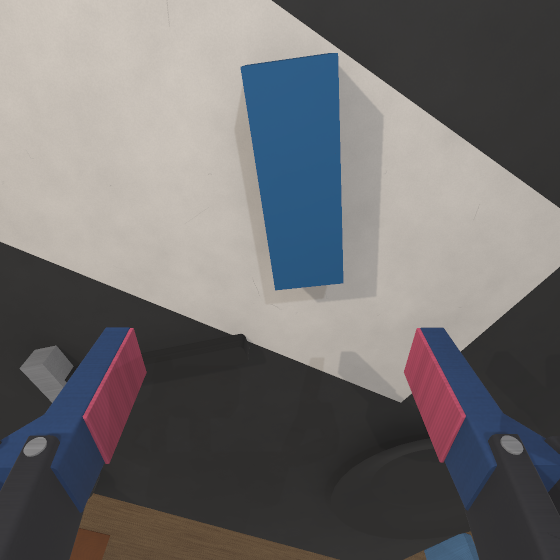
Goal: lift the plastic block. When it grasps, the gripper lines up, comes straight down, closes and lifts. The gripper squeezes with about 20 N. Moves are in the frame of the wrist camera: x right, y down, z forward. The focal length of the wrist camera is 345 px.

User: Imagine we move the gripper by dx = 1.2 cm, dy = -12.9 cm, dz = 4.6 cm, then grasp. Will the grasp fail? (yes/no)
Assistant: no
